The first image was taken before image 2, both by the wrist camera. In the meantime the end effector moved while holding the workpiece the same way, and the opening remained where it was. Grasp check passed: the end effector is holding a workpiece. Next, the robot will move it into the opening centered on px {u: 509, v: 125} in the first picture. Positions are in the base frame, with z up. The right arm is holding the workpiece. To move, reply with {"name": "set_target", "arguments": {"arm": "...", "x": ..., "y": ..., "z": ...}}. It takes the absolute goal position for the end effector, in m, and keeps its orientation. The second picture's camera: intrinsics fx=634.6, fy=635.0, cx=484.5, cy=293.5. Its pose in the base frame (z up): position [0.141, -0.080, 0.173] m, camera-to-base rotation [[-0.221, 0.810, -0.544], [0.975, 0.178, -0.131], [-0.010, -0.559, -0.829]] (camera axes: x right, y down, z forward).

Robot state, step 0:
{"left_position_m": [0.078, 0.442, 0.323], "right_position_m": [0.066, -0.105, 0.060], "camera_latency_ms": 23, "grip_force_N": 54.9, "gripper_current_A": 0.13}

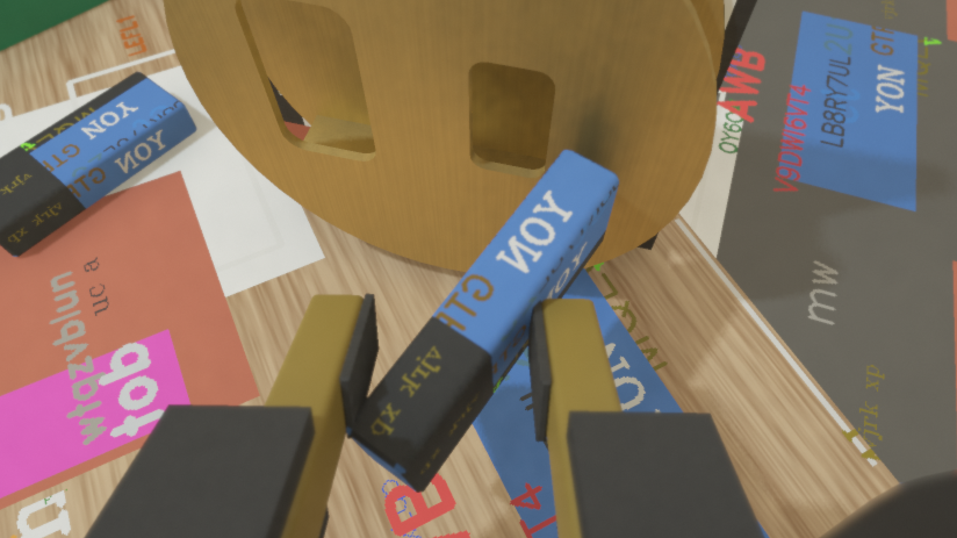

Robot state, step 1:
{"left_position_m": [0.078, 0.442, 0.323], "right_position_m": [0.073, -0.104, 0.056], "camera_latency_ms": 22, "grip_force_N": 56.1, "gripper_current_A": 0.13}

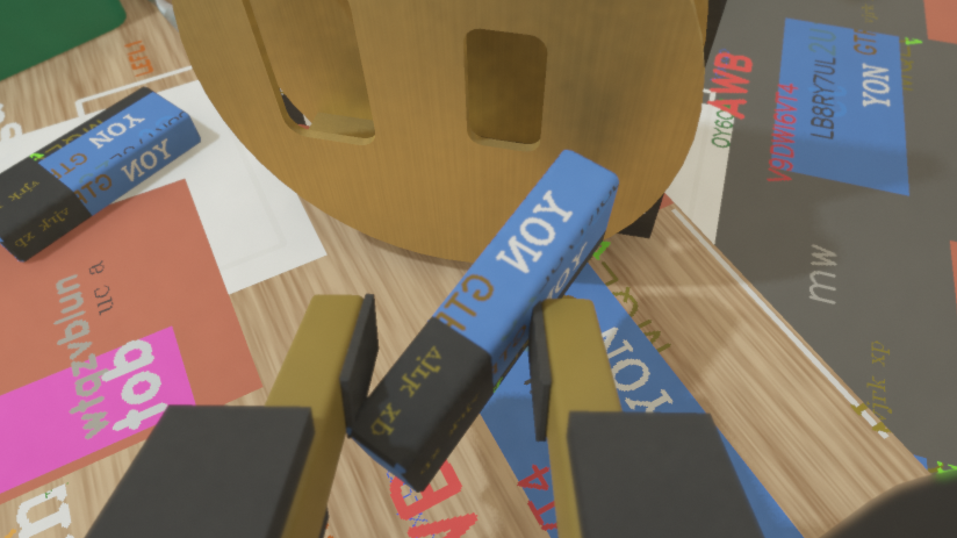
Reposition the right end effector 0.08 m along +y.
{"name": "set_target", "arguments": {"arm": "right", "x": 0.073, "y": -0.024, "z": 0.056}}

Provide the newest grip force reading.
56.1 N
